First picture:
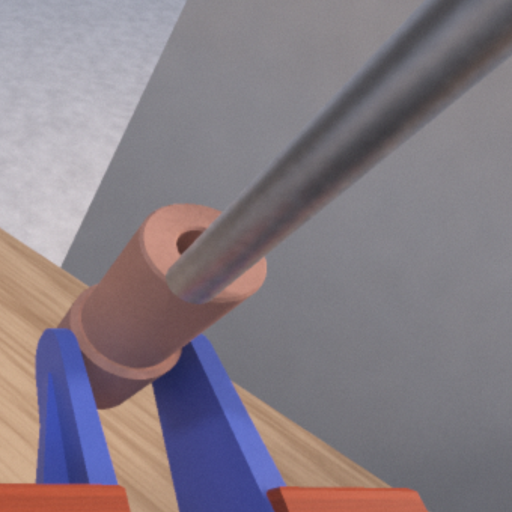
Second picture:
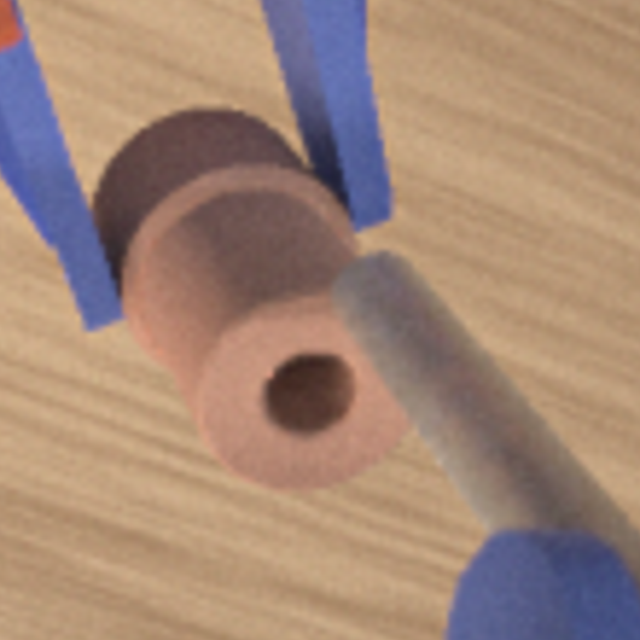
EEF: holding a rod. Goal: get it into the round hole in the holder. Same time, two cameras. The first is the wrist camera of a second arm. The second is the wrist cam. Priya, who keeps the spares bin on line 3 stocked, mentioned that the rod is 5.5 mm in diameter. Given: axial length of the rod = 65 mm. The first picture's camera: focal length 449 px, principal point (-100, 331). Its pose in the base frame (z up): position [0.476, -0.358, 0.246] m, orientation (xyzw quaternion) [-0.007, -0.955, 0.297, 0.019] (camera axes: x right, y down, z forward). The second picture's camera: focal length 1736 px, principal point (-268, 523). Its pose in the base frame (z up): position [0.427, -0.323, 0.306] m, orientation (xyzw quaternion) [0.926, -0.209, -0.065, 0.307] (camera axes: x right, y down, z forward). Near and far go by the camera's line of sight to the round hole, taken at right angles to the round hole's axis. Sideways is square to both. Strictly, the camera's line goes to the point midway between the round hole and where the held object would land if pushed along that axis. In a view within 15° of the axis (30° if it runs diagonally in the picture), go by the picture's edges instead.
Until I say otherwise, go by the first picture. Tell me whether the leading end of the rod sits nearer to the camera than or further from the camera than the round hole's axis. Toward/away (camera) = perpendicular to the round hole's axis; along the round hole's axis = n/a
Nearer

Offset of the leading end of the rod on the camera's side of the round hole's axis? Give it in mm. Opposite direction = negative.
9

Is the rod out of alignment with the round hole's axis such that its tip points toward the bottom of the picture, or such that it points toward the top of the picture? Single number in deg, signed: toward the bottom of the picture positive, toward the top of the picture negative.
-1
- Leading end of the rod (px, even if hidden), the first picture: (188, 285)
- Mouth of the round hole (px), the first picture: (203, 247)
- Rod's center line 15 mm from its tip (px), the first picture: (295, 186)
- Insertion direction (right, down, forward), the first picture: [-0.01, 0.46, 0.89]
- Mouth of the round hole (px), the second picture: (311, 394)
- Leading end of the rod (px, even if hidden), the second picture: (373, 289)
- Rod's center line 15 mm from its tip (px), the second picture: (449, 388)
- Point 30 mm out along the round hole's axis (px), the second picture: (464, 639)
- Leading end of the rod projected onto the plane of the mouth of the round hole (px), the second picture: (363, 276)
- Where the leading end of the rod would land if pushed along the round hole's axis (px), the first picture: (177, 295)
